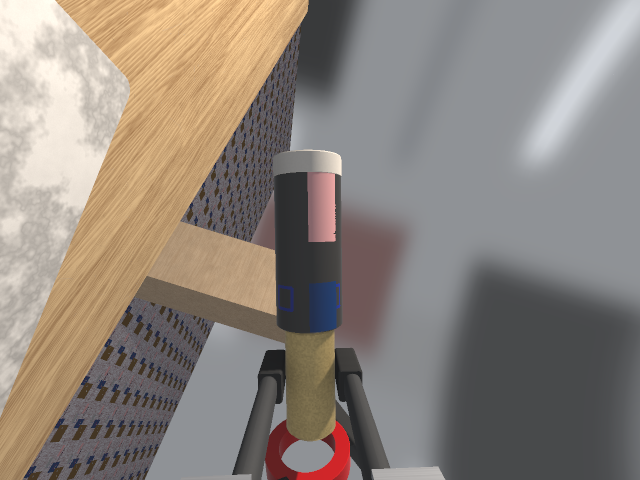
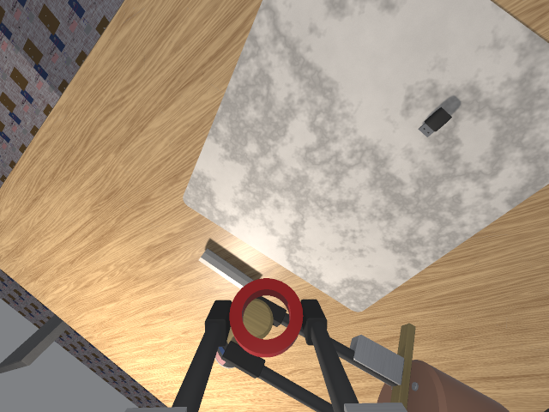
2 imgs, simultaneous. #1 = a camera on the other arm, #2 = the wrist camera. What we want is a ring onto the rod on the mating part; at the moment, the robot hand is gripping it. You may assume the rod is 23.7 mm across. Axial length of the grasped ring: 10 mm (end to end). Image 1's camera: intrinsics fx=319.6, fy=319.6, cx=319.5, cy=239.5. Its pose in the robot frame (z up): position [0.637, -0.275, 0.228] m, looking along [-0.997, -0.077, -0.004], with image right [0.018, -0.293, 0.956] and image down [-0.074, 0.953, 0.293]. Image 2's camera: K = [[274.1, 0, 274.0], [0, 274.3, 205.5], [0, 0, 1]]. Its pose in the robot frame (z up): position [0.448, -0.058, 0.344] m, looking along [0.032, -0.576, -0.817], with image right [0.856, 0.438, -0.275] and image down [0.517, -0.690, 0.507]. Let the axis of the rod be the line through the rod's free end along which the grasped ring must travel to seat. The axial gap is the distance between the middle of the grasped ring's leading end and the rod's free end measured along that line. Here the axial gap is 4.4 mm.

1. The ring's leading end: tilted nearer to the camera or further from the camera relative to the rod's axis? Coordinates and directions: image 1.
Nearer
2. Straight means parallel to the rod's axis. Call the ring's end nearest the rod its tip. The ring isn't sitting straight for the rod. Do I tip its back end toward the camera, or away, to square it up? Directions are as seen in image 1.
Toward
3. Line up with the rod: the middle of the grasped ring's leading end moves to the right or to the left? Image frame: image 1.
Right
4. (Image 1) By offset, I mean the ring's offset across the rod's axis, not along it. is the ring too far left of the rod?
yes
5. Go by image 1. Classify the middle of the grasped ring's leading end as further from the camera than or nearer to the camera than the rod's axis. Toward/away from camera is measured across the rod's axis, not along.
Nearer
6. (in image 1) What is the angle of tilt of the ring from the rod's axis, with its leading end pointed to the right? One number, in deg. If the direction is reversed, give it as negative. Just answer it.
-2
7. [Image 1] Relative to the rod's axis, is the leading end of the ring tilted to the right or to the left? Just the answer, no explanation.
Left
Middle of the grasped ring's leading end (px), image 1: (307, 445)
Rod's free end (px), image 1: (311, 427)
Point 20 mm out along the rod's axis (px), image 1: (311, 467)
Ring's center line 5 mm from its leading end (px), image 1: (307, 453)
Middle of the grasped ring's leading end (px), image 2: (266, 318)
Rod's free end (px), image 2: (254, 318)
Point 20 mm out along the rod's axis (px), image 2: (260, 309)
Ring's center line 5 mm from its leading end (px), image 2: (266, 315)
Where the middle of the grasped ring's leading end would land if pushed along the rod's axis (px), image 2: (264, 320)
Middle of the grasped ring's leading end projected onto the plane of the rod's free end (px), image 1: (307, 436)
